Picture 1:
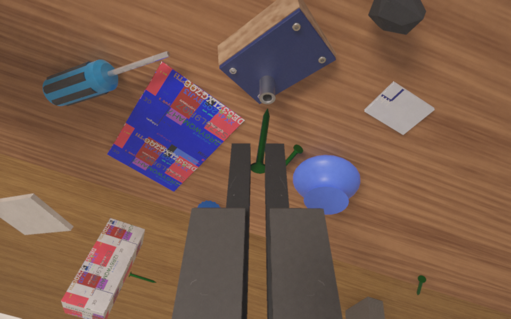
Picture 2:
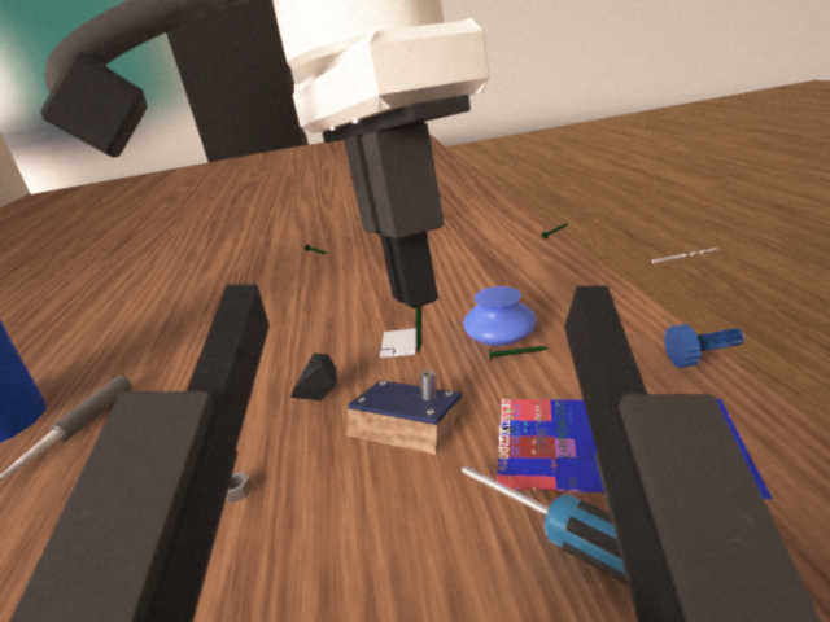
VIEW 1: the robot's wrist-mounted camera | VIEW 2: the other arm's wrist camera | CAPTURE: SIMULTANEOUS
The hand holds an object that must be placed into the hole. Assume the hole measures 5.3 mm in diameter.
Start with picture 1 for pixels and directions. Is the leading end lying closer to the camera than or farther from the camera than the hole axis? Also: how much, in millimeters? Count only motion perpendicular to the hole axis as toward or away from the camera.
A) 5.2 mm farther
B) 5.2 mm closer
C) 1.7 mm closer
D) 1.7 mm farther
B

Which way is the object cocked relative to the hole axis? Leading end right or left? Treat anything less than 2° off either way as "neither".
right

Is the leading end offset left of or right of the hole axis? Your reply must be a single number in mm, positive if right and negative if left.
0.0
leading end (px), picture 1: (267, 108)
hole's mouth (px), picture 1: (267, 98)
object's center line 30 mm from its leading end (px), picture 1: (260, 155)
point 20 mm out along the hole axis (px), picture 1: (268, 125)
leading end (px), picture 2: (418, 353)
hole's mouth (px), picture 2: (427, 373)
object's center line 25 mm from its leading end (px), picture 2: (419, 310)
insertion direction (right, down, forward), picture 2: [0.04, 0.96, 0.26]
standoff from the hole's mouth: 12.9 mm
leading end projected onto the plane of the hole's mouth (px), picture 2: (419, 375)
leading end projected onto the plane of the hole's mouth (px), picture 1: (267, 91)

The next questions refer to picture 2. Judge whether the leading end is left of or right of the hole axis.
left

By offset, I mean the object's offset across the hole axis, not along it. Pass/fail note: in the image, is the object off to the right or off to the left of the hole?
Off to the left

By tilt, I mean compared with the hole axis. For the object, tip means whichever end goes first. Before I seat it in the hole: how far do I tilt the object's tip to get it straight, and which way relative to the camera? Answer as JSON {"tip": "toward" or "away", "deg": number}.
{"tip": "toward", "deg": 6}
